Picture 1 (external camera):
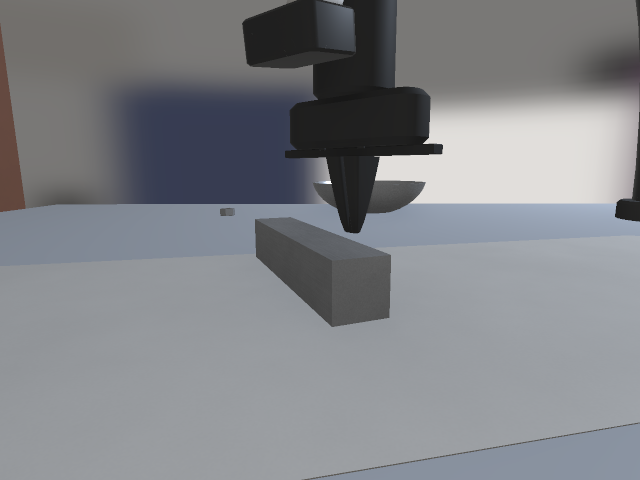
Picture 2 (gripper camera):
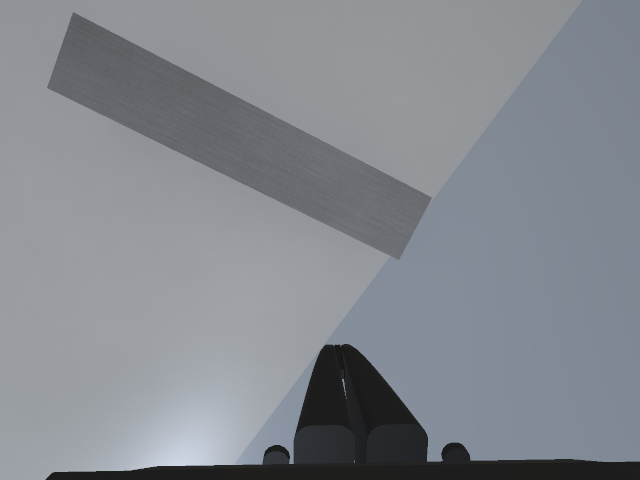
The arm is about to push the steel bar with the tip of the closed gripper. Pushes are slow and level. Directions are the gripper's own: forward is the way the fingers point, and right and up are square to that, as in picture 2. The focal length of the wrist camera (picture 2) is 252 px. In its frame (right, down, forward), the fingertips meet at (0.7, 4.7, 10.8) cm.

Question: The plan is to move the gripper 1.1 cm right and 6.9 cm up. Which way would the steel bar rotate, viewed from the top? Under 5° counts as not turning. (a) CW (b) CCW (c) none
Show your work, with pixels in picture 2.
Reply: The push goes from (337, 348) to (368, 186).
In picture 2, it goes mostly up.
The center of mass is at (256, 153).
The push's line passes right of the center of mass.
Pushing up, right of the center of mass, turns it counterclockwise.
Answer: b

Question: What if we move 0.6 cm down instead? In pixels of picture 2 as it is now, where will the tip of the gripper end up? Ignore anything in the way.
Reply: (337, 361)

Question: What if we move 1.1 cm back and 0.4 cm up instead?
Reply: (340, 356)

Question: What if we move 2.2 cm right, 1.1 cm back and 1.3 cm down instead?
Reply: (395, 394)

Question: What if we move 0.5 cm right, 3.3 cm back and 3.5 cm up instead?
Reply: (367, 298)
